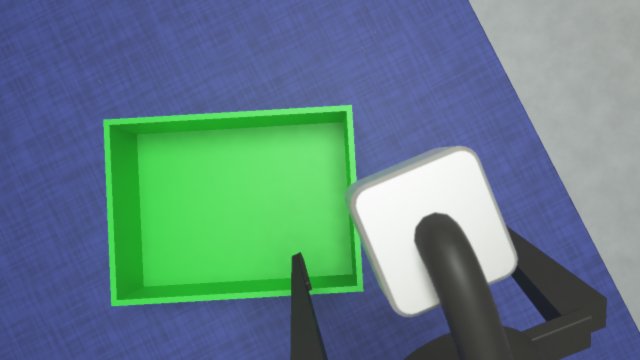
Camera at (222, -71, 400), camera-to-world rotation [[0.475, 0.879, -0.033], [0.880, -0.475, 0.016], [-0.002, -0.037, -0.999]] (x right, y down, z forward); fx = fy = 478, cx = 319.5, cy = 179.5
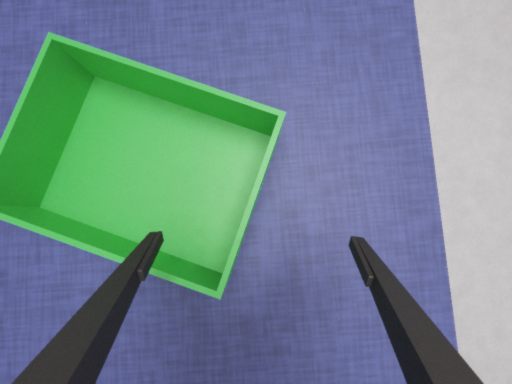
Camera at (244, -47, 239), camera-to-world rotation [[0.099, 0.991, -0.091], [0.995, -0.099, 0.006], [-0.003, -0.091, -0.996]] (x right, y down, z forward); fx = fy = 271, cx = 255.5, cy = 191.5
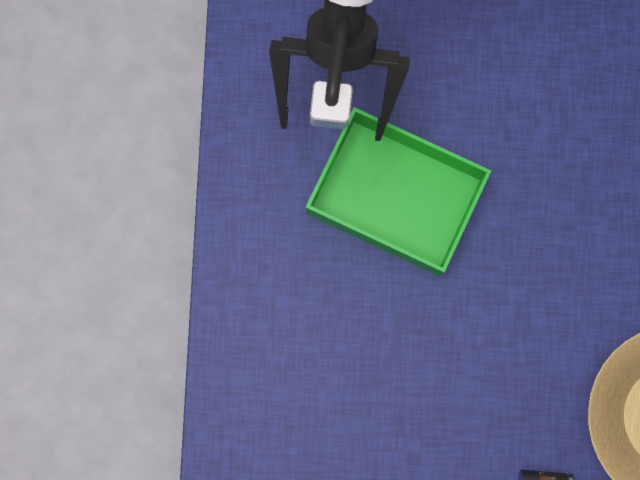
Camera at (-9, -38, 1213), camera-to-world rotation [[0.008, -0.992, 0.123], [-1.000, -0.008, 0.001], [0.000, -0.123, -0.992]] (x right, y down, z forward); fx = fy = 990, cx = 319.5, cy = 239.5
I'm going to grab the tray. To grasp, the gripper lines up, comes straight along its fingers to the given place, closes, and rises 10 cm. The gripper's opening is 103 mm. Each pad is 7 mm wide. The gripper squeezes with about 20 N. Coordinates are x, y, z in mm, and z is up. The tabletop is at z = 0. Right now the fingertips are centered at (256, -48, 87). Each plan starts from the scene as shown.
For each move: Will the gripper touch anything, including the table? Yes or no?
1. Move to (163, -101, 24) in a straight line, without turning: Yes
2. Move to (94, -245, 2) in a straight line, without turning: Yes
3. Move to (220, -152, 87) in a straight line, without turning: No
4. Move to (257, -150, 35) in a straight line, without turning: Yes
